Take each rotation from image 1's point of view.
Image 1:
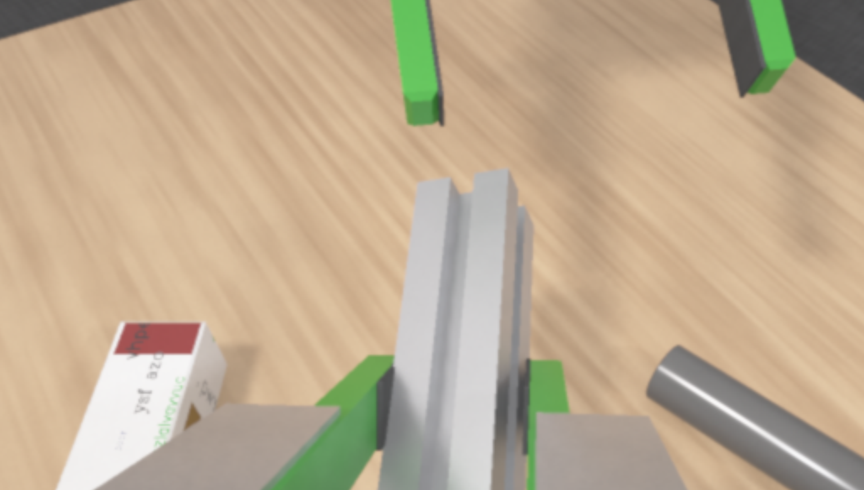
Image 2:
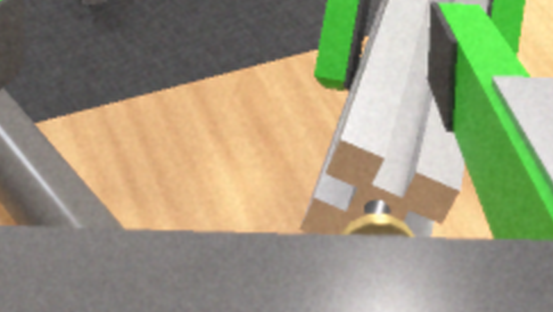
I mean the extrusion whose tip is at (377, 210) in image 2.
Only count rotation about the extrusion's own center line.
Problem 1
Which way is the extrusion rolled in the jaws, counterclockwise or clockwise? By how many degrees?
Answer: counterclockwise, 16 deg
